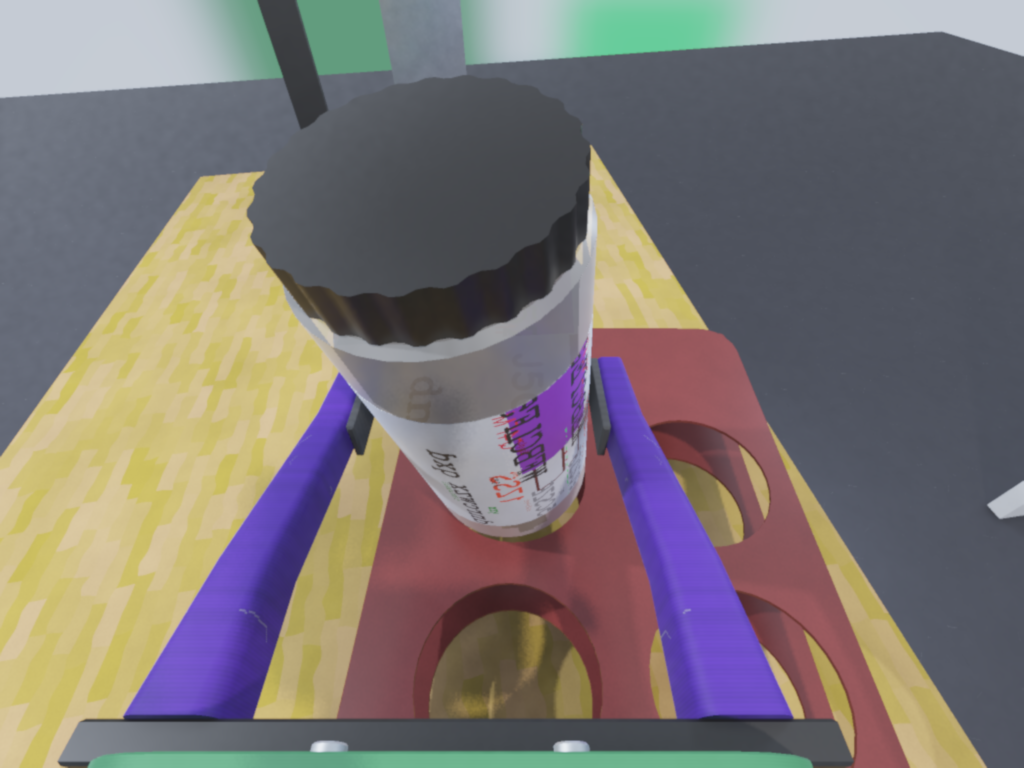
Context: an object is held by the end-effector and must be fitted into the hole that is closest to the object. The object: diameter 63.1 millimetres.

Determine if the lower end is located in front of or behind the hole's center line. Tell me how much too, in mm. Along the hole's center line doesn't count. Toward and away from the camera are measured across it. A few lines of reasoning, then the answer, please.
Lower end at (509, 462), hole at (514, 474)
Gap along the axis ≈ 18.6 mm
Pushed straight in, it lands at (510, 484)
Its miss has a component of 10.1 px toward the viewer
Scale that way ≈ 1.92 px/mm
Offset = 10.1 / 1.92 = 5.3 mm
So: in front, 5.3 mm
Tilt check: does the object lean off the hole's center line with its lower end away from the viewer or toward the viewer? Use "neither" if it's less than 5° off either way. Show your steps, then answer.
If it were straight, the object would be seen about 33° from end-on
It's seen about 23° from end-on
Its upper end leans 33 - 23 = 10° toward the viewer, so its lower end points away from the viewer
So: away
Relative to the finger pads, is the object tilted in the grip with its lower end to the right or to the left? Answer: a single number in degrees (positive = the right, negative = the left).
7
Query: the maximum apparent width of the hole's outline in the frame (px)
141 px
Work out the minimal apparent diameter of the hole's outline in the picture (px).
123 px
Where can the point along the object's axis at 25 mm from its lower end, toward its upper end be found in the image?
(501, 437)
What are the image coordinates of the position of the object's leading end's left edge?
(441, 468)
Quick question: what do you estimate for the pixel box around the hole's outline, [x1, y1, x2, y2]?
[444, 418, 585, 541]
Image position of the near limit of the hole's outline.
(518, 542)
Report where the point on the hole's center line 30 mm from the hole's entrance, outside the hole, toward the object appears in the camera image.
(513, 435)
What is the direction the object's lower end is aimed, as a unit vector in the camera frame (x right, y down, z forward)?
[0.11, 0.52, 0.85]
